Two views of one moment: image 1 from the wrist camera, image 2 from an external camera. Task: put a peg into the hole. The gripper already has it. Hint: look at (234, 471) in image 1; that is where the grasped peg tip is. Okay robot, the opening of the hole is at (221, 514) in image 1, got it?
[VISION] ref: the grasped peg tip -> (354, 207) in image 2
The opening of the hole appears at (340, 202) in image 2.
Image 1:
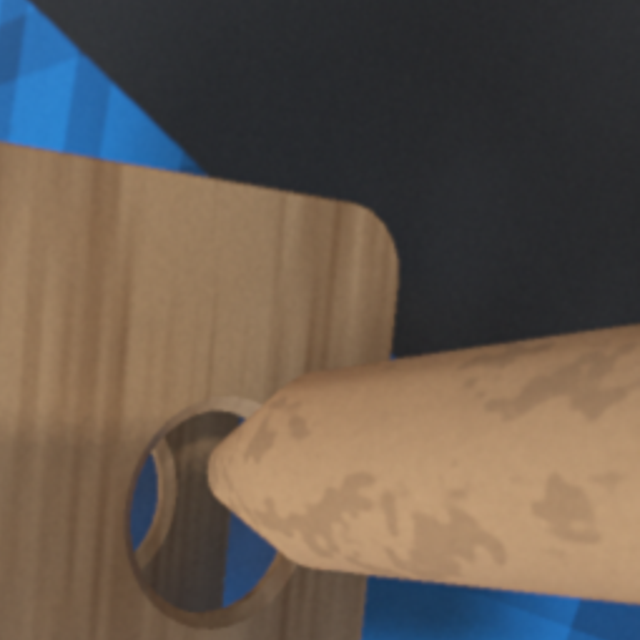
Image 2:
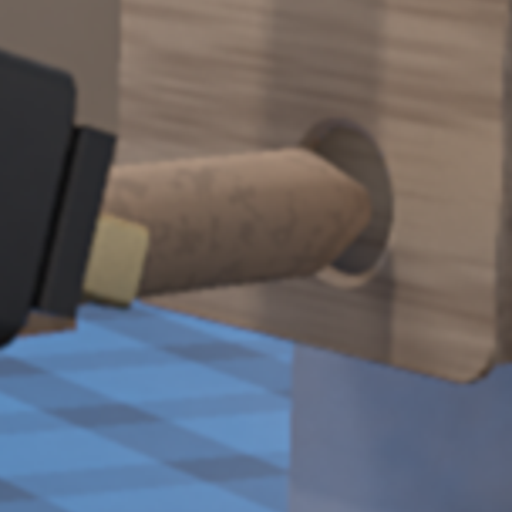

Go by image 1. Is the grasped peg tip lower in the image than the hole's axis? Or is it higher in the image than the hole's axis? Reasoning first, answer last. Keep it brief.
Tip at (234, 471), hole at (221, 514)
Gap along the axis ≈ 1.4 mm
Pushed straight in, it lands at (225, 470)
Its miss has a component of 43.6 px toward the top of the picture
Scale that way ≈ 9.14 px/mm
Offset = 43.6 / 9.14 = 4.8 mm
Final answer: higher

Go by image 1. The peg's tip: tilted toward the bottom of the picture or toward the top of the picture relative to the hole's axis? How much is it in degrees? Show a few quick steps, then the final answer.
Tip at (234, 471)
30 mm back along its center line: (544, 466)
If it were straight, that would be at (541, 498)
The difference has a component of 32.1 px toward the top of the picture
At about 13.5 px/mm, that's 32.1 / 13.5 = 2.4 mm
Its tail end leans asin(2.4 / 30) = 5° that way, so its tip points toward the bottom of the picture
Final answer: down, 5 deg
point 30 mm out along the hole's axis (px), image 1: (515, 558)
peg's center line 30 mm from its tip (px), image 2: (205, 223)
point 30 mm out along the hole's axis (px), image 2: (182, 216)
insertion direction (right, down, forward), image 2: [0.75, -0.06, 0.66]
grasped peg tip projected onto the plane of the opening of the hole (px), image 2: (360, 206)

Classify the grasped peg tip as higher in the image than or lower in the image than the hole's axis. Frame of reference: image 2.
lower
